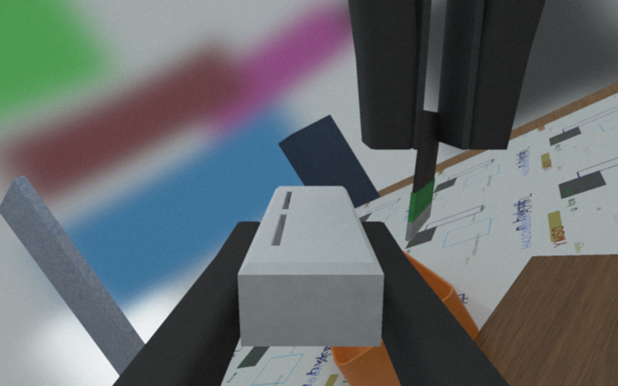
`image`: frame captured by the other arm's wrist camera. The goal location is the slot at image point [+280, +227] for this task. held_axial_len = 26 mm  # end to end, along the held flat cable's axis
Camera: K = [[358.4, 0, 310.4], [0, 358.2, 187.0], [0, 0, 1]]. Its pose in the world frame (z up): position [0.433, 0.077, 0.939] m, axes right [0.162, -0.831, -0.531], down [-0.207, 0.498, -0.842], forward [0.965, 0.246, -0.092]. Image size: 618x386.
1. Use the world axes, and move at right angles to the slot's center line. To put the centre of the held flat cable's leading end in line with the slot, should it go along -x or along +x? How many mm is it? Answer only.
-x, 2.8 mm
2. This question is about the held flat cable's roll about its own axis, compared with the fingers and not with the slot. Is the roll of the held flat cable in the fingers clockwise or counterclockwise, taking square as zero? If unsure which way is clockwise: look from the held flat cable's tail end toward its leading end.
Clockwise
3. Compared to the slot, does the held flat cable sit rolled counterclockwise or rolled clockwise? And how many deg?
Clockwise, 28 degrees
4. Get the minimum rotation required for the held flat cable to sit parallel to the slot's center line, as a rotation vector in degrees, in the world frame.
[-3, -1, 0]
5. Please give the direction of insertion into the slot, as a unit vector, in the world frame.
[0.00, 0.54, -0.84]
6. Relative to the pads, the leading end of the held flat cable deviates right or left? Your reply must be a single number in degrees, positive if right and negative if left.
-3
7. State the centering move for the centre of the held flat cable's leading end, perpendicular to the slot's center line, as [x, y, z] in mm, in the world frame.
[-2.8, 26.8, 17.1]
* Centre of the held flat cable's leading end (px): (419, 227)
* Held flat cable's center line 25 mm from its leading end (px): (433, 115)
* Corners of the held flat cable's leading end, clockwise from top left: (426, 215), (430, 216), (410, 241), (405, 240)
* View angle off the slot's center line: 72 degrees
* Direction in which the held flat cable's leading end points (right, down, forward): [-0.06, 0.98, 0.21]
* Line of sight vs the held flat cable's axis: 74 degrees
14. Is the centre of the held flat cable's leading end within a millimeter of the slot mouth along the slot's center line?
Yes
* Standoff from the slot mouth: 0.8 mm
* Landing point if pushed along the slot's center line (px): (418, 230)
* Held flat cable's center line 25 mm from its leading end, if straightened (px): (426, 115)
